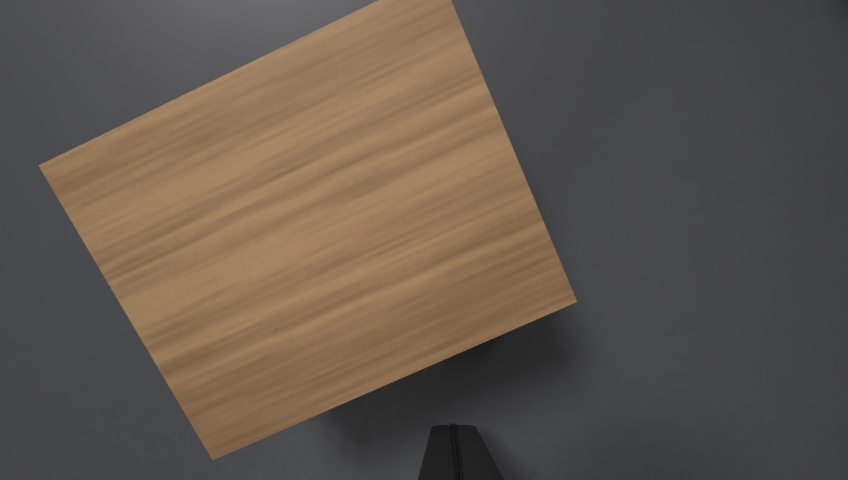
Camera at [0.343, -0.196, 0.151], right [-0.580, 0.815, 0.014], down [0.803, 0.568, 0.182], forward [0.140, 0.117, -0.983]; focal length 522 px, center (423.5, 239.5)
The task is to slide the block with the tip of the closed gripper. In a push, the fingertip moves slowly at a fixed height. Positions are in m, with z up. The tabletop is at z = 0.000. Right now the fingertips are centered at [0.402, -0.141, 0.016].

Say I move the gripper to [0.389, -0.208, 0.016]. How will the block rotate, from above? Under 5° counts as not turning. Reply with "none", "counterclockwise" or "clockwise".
clockwise
